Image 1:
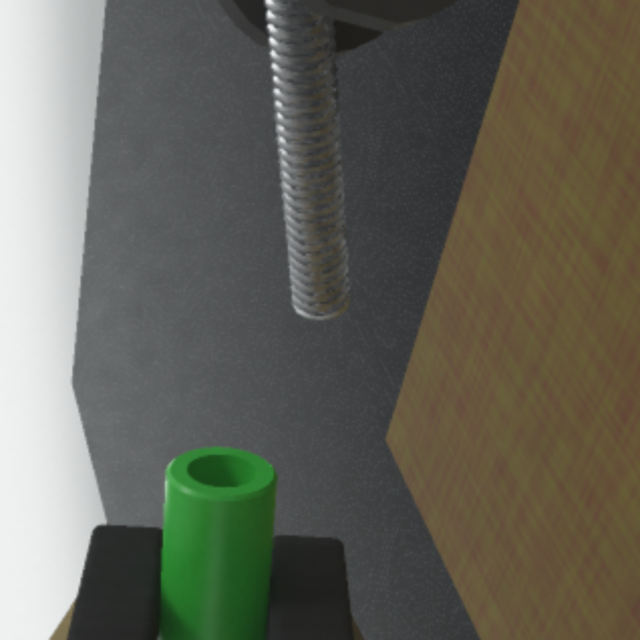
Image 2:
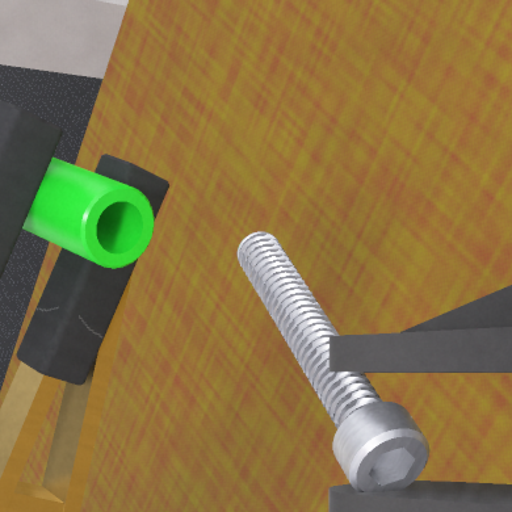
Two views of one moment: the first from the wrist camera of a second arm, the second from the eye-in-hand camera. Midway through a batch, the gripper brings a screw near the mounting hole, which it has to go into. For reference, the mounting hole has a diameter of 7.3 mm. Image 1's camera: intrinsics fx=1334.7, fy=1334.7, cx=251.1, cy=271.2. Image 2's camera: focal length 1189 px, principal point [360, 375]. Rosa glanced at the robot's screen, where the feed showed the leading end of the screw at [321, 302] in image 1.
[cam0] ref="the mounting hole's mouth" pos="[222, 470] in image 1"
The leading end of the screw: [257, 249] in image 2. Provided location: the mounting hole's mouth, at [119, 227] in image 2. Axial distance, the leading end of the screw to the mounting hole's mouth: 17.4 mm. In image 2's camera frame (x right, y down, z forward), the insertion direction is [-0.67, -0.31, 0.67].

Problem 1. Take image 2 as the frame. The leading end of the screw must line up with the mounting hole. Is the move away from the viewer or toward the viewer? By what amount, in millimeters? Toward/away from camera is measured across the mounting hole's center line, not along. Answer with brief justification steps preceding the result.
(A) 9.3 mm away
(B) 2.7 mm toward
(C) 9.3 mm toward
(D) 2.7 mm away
Image 2: tip at [257, 249], mounting hole at [119, 227]
Image 1: tip at [321, 302], mounting hole at [222, 470]
Let g be the gap along the axis, d the offset away from image 2's camera, and s the offset downward in image 2
s ≈ -4.2 mm
In image 2 it looks 17.4 mm out along the axis: 0.57 g + 0.82 d + 0.02 s = 17.4
In image 1 it looks 17.5 mm out along the axis: 0.89 g + 0.02 d - 0.46 s = 17.5
Solving: g = 17.3 mm, d = 9.3 mm
Answer: C

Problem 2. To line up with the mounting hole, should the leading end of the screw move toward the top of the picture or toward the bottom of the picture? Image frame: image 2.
down

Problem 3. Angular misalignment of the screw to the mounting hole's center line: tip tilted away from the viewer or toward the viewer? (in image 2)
away

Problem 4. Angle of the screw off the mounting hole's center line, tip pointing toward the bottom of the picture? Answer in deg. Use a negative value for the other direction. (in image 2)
-21
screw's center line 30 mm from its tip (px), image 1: [302, 48]
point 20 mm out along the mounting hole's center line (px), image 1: [232, 287]
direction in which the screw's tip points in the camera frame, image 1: [0.09, 0.76, 0.65]
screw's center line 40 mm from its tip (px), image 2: [375, 440]
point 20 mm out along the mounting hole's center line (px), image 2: [205, 264]
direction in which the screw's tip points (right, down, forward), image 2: [-0.38, -0.59, 0.71]
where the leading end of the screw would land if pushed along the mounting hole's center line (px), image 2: [182, 220]
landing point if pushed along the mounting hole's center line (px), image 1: [308, 455]

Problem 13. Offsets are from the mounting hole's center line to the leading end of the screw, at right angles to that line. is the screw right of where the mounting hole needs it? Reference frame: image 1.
yes
